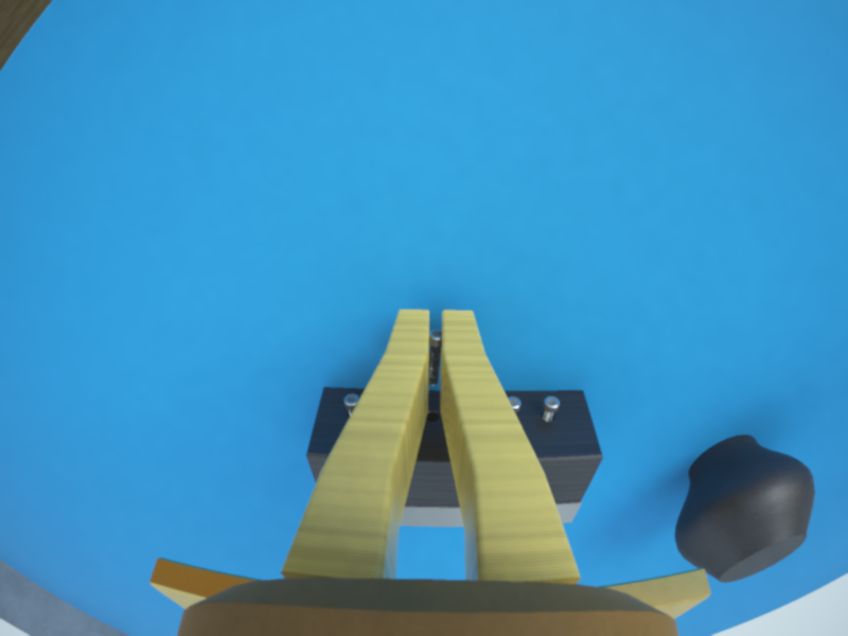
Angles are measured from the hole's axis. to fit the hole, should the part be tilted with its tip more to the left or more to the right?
right
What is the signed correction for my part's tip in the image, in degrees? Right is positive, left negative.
3°
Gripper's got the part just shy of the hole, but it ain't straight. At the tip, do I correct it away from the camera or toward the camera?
Away
